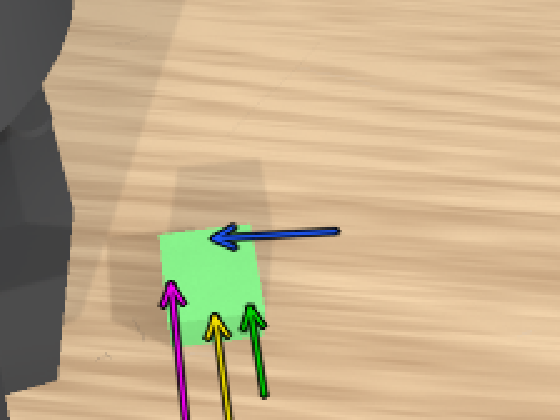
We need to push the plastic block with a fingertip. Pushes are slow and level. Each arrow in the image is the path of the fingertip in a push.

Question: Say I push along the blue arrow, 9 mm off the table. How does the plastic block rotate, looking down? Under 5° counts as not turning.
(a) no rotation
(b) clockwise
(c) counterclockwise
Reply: c
